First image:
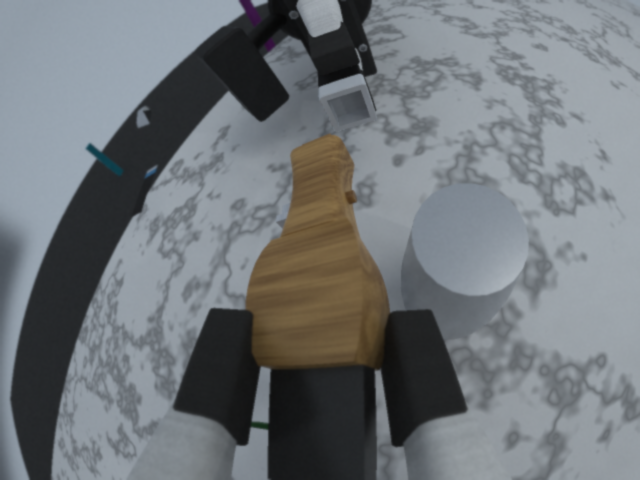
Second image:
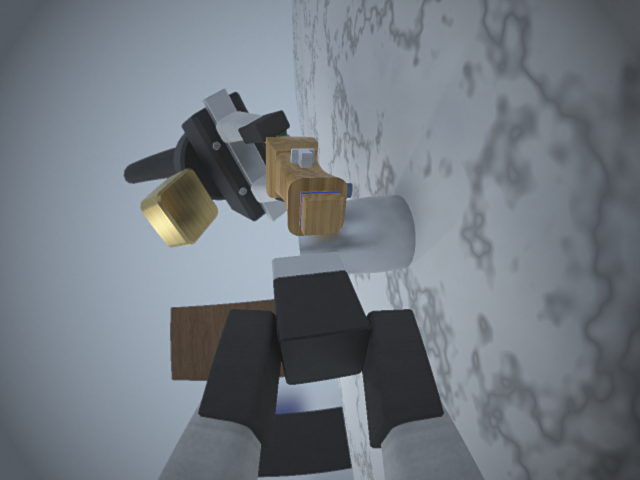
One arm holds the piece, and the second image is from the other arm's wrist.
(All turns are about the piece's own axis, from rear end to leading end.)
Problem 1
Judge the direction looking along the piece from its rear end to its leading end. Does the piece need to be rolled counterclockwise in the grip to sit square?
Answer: no
